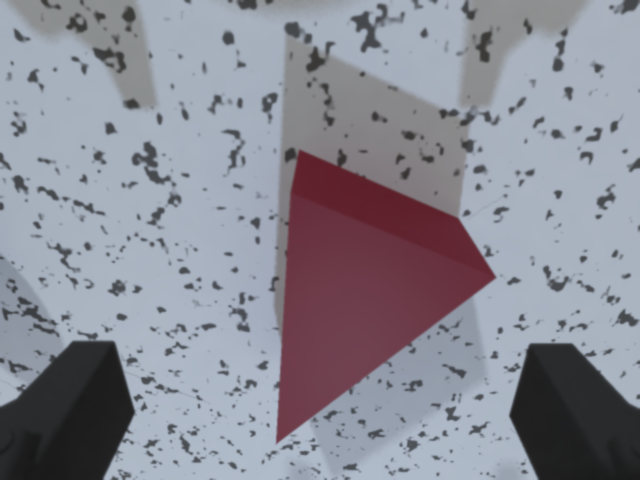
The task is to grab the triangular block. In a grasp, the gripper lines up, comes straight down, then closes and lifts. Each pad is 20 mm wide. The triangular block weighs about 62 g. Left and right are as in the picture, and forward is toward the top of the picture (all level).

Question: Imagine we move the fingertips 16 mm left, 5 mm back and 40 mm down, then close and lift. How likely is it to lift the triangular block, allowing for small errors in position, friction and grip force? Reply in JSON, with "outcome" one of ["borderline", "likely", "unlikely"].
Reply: {"outcome": "unlikely"}

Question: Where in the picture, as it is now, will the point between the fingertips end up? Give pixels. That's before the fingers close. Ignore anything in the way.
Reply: (266, 288)

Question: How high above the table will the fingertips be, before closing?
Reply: 18 mm

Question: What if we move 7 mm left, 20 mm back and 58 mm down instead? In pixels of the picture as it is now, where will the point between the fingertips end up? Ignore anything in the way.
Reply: (300, 295)
